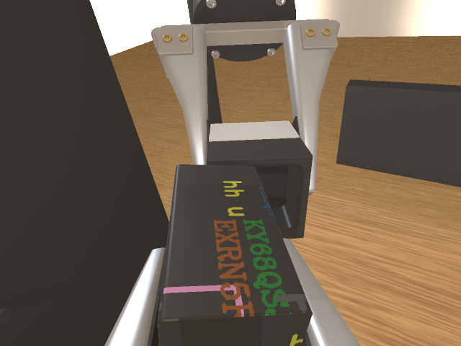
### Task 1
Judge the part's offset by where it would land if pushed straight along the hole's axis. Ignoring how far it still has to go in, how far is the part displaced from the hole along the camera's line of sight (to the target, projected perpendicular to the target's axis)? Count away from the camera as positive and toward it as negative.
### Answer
-8.5 mm
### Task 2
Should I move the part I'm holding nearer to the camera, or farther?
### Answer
I should move it farther.
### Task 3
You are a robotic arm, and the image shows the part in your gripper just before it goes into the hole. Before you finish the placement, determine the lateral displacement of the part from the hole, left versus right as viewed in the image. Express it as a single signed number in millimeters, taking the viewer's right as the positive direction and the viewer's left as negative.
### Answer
-17.7 mm
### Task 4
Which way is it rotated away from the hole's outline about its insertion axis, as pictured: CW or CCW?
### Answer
CW
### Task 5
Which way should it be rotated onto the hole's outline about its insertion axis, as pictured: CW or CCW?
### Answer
CCW
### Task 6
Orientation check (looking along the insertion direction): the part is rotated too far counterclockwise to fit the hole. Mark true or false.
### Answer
False
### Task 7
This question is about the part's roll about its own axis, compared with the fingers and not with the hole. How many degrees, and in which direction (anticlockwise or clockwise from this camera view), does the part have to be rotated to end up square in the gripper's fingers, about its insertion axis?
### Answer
7°, anticlockwise
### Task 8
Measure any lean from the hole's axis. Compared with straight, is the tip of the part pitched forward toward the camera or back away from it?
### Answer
The tip is pitched forward toward the camera.
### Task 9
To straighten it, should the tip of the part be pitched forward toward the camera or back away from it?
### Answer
The tip should be pitched back away from the camera.
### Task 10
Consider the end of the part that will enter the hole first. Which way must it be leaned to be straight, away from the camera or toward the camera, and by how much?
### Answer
Away from the camera, 2°
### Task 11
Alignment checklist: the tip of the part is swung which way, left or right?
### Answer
left
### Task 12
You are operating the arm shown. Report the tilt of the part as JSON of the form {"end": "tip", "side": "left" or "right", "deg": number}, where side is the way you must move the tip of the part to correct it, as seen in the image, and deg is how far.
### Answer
{"end": "tip", "side": "right", "deg": 5}
